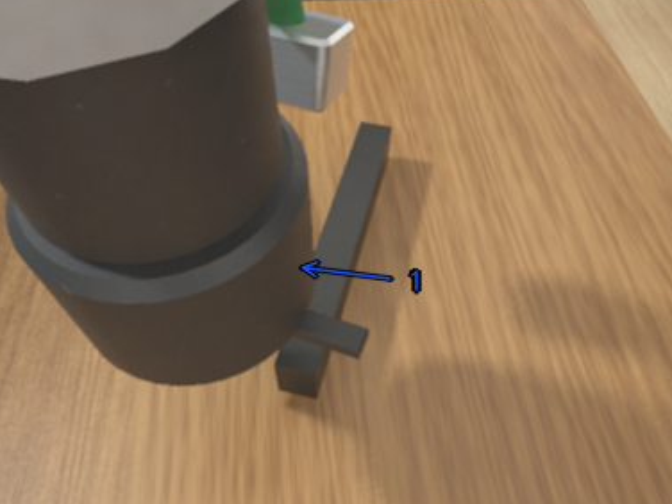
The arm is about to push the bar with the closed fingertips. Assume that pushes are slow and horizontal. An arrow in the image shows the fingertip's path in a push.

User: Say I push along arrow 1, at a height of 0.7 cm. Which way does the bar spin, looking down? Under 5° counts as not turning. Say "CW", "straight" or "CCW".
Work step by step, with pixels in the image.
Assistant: The push goes from (390, 278) to (302, 267).
In the image, it goes mostly left.
The center of mass is at (341, 243). Projected to the push's height, it's at (341, 249).
The push's line passes below the center of mass.
Pushing left, below the center of mass, turns it clockwise.
Answer: CW
